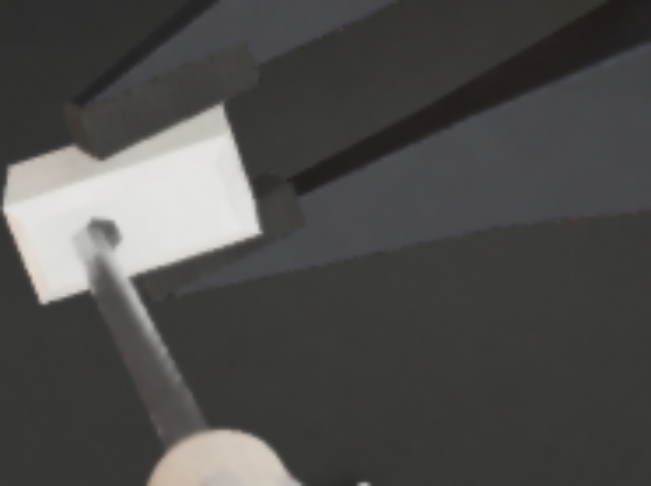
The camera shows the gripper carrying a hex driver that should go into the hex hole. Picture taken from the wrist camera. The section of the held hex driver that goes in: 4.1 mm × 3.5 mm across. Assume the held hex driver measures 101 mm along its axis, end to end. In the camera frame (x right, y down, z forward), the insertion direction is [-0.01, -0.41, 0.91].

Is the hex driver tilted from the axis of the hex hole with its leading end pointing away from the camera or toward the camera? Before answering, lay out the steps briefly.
Leading end at [87, 241]
50 mm back along its center line: [180, 425]
If it were straight, that would be at [79, 466]
The difference has a component of 38.2 px toward the camera
At about 10.16 px/mm, that's 38.2 / 10.16 = 3.8 mm
Its tail end leans asin(3.8 / 50) = 4° that way, so its leading end points away from the camera
So: away
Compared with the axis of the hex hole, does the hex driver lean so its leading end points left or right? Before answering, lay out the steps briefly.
Leading end at [87, 241]
50 mm back along its center line: [180, 425]
If it were straight, that would be at [79, 466]
The difference has a component of 99.9 px right
At about 11.69 px/mm, that's 99.9 / 11.69 = 8.5 mm
Its tail end leans asin(8.5 / 50) = 10° that way, so its leading end points left
So: left
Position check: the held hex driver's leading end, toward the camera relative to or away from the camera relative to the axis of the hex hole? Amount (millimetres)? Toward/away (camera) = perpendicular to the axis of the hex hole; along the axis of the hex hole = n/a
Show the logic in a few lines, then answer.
Leading end at [87, 241], hex hole at [101, 237]
Gap along the axis ≈ 0.5 mm
Pushed straight in, it lands at [88, 239]
Its miss has a component of 3.0 px away from the camera
Scale that way ≈ 8.03 px/mm
Offset = 3.0 / 8.03 = 0.4 mm
So: 0.4 mm away
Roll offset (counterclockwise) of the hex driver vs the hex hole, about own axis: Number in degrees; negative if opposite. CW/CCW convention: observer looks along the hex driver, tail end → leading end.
-8
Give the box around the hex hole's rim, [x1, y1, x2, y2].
[81, 219, 121, 254]
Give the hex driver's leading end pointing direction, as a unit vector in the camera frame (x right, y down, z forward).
[-0.18, -0.34, 0.92]
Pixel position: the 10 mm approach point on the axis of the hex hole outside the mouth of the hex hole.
[100, 272]
